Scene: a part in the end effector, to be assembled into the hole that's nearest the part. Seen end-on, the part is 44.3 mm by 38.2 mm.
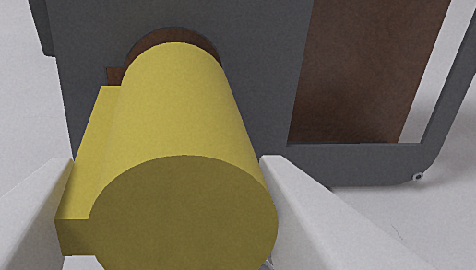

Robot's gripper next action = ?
It's lined up and straight, so guide it straight in.
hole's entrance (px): (173, 81)
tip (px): (174, 98)
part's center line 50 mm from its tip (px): (179, 176)
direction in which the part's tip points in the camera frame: [0.00, -0.59, 0.81]
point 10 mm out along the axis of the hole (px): (173, 91)
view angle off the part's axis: 22°
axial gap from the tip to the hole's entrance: 17 mm
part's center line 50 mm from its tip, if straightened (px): (178, 176)
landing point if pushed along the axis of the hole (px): (173, 81)
